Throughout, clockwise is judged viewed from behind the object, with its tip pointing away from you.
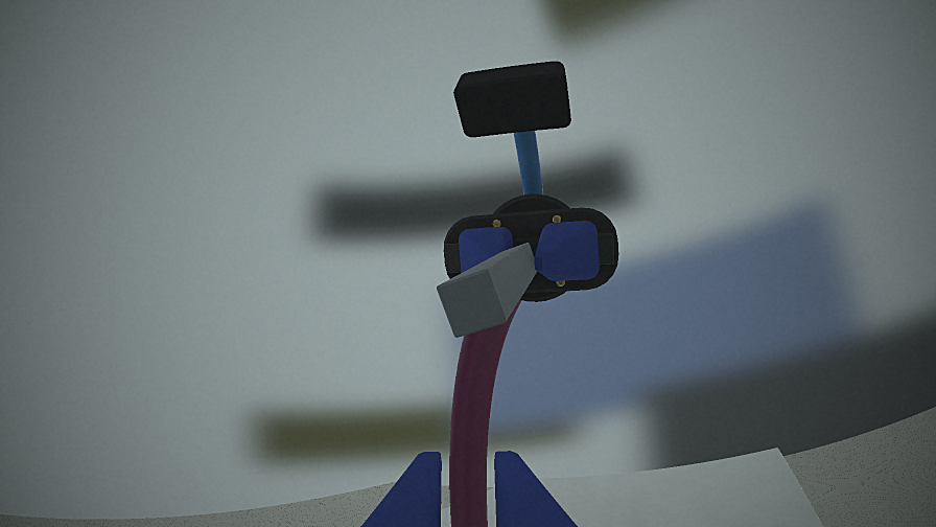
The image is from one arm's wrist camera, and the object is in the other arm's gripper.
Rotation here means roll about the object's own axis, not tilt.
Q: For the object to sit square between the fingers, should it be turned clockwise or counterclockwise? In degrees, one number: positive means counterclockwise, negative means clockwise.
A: 16
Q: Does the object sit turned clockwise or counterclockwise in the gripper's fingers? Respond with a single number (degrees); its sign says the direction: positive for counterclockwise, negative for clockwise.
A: -16
